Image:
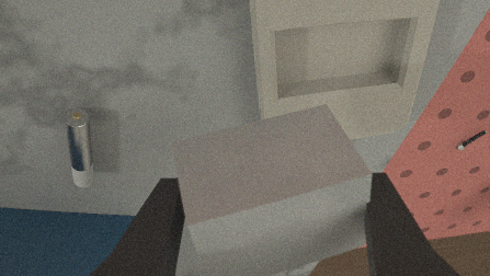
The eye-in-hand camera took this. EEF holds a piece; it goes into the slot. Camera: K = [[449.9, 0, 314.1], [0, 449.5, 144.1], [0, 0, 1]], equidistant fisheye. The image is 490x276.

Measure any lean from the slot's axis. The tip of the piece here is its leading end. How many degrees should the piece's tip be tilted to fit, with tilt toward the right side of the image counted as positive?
10°
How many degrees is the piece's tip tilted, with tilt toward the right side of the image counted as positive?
-10°
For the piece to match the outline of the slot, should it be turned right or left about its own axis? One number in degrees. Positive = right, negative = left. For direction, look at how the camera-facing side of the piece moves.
0
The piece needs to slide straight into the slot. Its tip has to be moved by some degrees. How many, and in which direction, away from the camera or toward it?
10 degrees, toward the camera.
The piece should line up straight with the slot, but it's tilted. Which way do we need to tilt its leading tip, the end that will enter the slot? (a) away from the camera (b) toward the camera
b
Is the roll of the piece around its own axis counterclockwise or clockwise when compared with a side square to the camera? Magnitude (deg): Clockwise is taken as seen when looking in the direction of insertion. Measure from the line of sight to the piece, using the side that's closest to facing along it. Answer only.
Clockwise, 9°
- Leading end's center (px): (256, 160)
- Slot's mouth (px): (343, 62)
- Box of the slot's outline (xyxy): [275, 21, 413, 102]
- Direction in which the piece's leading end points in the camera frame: [-0.34, -0.61, 0.71]
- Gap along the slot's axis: 38 mm
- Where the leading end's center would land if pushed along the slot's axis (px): (243, 79)
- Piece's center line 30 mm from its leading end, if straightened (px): (271, 245)
